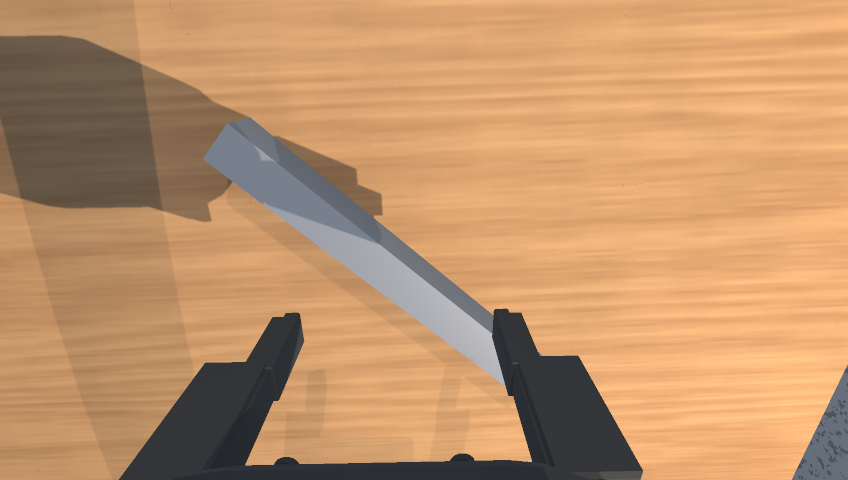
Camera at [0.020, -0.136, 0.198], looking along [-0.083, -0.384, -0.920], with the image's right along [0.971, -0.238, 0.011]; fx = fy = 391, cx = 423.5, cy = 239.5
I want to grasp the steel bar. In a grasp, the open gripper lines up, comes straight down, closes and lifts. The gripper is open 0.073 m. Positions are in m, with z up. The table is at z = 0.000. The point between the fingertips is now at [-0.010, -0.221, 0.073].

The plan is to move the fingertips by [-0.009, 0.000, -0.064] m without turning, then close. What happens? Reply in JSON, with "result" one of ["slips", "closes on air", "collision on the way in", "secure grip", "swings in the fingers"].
{"result": "swings in the fingers"}
